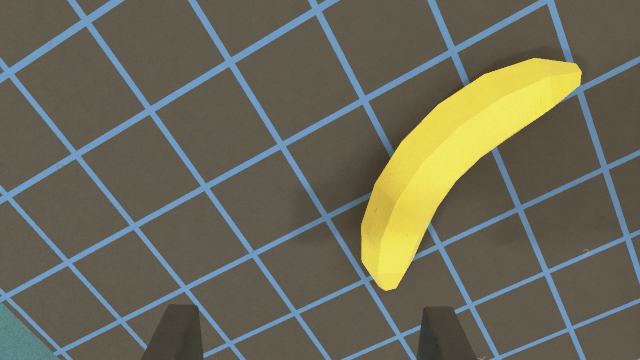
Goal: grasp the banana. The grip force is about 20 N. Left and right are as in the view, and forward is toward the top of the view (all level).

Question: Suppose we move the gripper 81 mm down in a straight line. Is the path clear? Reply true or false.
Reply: false
